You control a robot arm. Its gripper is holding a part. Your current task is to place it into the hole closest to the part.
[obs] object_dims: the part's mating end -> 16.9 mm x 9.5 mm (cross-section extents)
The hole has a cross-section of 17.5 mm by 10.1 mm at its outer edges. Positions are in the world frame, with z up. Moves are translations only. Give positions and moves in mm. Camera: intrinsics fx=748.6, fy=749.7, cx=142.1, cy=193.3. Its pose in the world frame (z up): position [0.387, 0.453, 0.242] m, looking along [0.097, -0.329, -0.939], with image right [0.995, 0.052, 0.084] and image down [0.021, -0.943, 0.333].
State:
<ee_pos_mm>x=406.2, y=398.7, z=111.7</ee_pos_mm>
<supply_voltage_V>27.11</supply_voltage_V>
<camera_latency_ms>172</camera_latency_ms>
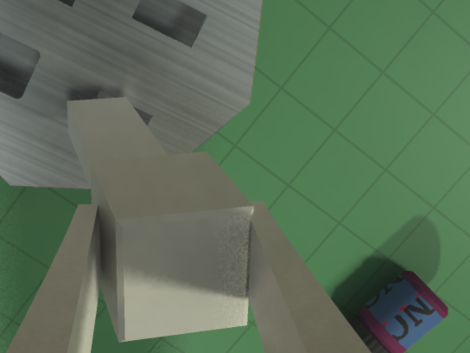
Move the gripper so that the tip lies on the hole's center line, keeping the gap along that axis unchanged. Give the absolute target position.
x=413.0, y=396.1, z=111.7
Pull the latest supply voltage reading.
27.11 V
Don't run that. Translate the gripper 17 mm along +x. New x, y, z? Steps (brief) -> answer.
Now at x=406.2, y=398.7, z=111.7
Move by x=17.0, y=0.0, z=0.0
x: 406.2 + 17.0 = 423.2
y: 398.7 + 0.0 = 398.7
z: 111.7 + 0.0 = 111.7
=> x=423.2, y=398.7, z=111.7
